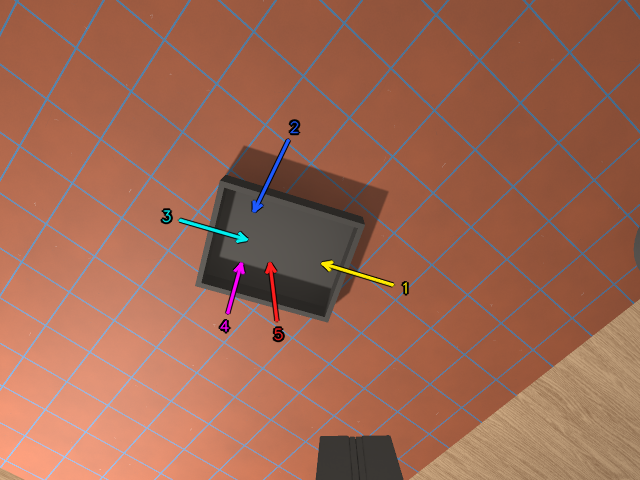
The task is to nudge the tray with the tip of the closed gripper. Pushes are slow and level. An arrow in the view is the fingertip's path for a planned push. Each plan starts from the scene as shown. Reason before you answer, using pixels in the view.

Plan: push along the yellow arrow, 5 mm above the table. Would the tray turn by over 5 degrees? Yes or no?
Center of mass: [279, 249]
Path: [392, 284] to [323, 263]
Looking along the push, its line passes 1 mm left of the center of mass.
That leaves almost no lever to turn it.
Answer: No

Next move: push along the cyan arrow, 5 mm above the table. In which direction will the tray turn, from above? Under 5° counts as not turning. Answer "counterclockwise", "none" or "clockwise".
Center of mass: [279, 249]
Path: [180, 220] to [246, 239]
The line of the push goes through the center of mass.
That leaves almost no lever to turn it.
Answer: none
